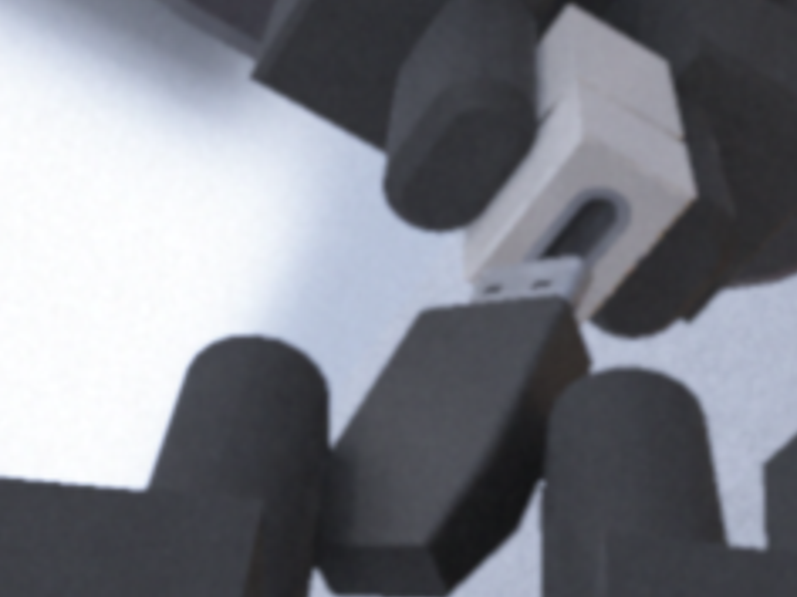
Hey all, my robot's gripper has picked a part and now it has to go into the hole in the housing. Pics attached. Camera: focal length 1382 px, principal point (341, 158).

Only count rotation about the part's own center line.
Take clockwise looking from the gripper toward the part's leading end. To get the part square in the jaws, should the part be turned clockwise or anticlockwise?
Clockwise
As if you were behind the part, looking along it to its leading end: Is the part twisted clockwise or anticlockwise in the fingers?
Anticlockwise
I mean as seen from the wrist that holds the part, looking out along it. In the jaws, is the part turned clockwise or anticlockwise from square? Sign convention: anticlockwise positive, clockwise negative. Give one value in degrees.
25
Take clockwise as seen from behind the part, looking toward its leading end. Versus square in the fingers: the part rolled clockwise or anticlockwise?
Anticlockwise
